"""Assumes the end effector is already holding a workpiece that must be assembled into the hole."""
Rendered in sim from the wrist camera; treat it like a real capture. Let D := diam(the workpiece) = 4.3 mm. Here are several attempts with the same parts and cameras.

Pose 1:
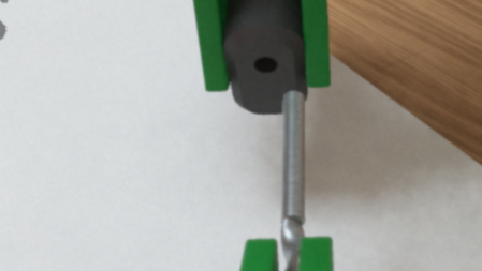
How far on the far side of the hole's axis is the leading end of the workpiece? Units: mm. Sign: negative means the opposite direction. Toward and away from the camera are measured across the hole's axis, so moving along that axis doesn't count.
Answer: -4

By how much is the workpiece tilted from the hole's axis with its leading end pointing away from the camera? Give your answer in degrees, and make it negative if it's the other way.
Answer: 0

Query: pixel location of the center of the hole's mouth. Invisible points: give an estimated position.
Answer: (265, 65)

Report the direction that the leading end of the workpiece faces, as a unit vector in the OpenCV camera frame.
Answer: [0.00, -0.75, 0.66]

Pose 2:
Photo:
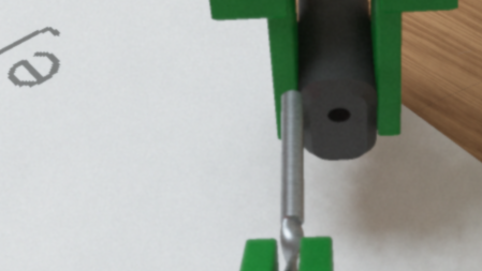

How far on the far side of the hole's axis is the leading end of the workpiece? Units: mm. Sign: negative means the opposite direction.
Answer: -14

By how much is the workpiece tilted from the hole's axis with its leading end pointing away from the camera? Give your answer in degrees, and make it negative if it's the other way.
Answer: 0

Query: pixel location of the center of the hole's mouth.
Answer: (339, 115)

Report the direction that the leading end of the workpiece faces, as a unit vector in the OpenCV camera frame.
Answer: [-0.01, -0.76, 0.66]

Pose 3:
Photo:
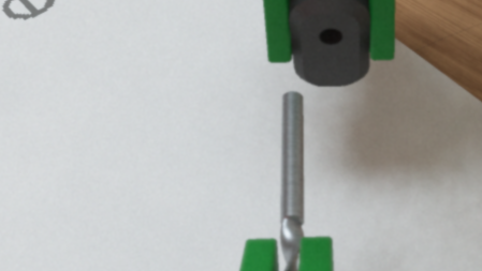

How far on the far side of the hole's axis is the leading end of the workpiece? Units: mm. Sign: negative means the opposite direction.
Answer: 1

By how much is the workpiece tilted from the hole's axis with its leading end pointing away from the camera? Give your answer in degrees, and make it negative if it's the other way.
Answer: 2

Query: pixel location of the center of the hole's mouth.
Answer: (330, 36)

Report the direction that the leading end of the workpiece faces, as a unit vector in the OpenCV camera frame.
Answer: [-0.01, -0.75, 0.66]

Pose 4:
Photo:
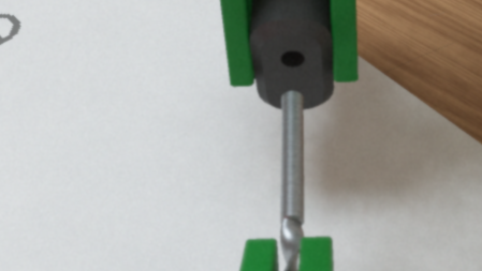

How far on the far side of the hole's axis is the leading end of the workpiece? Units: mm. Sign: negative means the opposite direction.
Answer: 0

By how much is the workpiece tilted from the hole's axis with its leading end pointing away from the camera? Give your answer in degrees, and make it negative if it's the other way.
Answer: 0

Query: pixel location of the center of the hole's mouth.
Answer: (292, 59)

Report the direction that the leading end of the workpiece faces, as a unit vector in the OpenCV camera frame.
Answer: [-0.01, -0.75, 0.66]

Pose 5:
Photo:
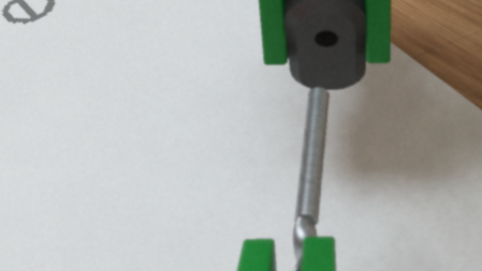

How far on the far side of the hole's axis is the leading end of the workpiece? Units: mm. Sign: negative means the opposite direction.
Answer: 0

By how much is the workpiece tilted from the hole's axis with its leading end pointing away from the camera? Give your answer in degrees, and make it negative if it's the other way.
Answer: -1

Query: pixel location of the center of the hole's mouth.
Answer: (326, 38)

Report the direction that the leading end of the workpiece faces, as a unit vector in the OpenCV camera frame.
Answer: [0.09, -0.77, 0.63]

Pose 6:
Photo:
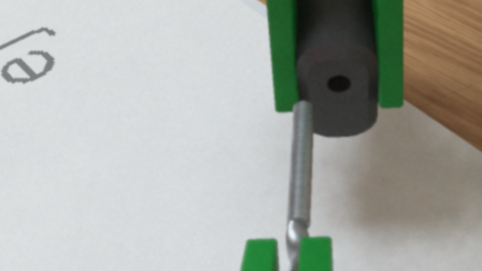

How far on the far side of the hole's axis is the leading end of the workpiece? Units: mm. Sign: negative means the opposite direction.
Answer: 0

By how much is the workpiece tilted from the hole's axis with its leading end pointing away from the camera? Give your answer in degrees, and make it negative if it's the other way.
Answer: 0

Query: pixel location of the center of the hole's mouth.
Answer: (338, 83)

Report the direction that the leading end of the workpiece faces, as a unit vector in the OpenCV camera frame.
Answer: [0.03, -0.70, 0.71]

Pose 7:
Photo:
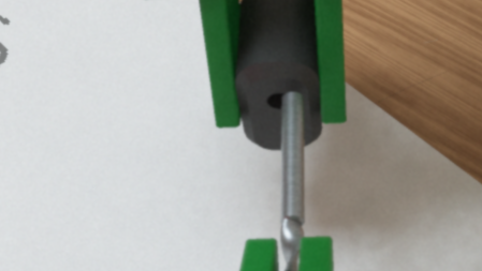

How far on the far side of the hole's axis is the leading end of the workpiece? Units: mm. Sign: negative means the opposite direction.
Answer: -3

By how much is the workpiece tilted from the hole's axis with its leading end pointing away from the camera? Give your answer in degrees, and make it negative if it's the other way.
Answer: 0

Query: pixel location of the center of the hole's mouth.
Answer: (279, 101)

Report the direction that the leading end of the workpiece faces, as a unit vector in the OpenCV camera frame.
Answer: [-0.01, -0.75, 0.66]

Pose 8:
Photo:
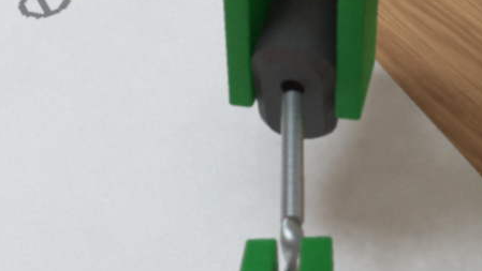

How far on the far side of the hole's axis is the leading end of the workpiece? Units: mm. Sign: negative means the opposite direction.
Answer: 2

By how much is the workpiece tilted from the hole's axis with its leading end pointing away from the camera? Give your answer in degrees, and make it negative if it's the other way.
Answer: 3

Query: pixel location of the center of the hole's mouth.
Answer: (292, 87)

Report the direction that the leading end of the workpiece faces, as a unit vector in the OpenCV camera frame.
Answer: [-0.01, -0.75, 0.66]
